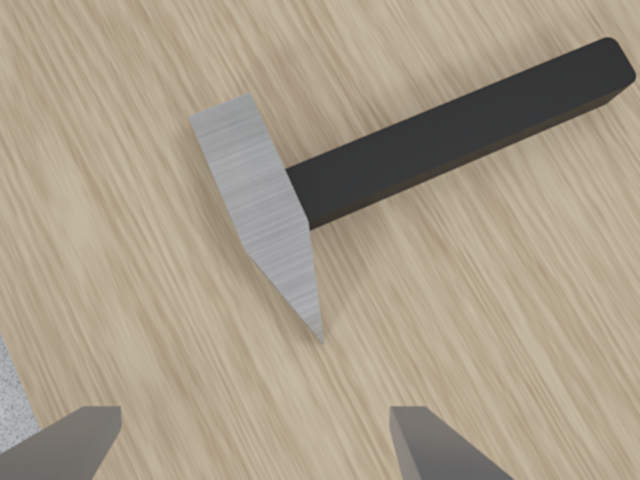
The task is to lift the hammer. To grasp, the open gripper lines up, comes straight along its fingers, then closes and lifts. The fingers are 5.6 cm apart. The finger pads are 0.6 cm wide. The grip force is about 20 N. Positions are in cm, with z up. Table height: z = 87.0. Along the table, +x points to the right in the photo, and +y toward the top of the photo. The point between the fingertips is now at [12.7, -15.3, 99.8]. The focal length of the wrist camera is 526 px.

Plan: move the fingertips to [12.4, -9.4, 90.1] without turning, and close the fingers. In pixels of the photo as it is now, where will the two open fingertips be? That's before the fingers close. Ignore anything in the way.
[205, 232] and [341, 234]

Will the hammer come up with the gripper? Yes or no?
No

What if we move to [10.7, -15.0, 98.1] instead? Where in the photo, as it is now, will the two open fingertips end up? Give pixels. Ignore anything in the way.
[65, 394] and [298, 394]

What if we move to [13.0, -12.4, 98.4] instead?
[161, 284] and [388, 285]
